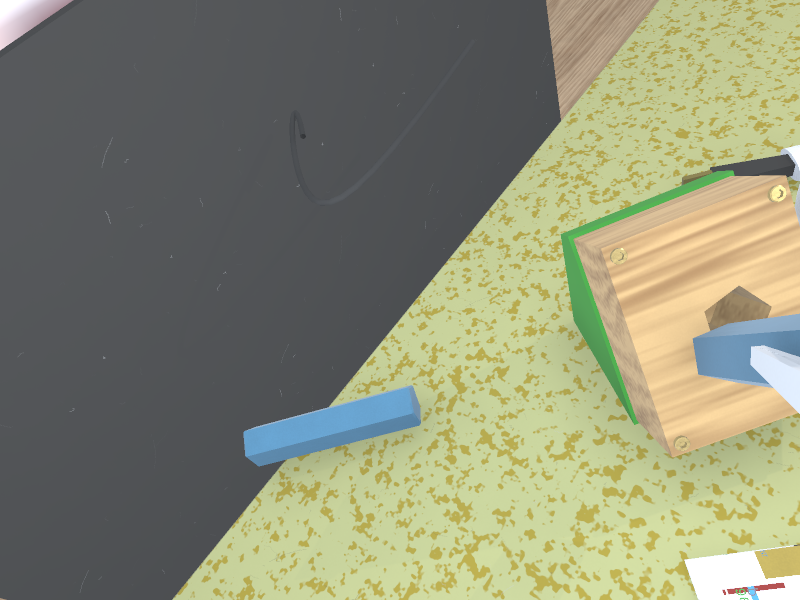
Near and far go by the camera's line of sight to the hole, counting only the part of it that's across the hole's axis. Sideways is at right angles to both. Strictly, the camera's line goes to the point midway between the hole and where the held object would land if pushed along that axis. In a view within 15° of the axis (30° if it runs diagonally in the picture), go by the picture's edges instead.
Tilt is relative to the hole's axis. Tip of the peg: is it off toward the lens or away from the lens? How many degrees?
Away from the lens, 18°
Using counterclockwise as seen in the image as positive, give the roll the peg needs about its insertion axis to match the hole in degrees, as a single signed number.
15
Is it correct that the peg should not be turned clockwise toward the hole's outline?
Yes
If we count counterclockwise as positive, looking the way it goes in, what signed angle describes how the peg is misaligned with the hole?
-15°
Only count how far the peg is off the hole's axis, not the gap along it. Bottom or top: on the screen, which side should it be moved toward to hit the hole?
top
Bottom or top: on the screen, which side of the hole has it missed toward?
bottom
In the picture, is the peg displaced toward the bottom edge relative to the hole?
Yes
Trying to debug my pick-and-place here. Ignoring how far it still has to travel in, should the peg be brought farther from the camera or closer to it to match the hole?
Farther
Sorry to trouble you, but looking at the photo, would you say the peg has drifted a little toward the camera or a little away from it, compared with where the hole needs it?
toward
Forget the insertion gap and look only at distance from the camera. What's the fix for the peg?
Move it away from the camera.
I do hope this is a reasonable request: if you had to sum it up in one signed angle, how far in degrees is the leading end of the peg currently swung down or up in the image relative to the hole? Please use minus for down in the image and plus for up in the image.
-10°
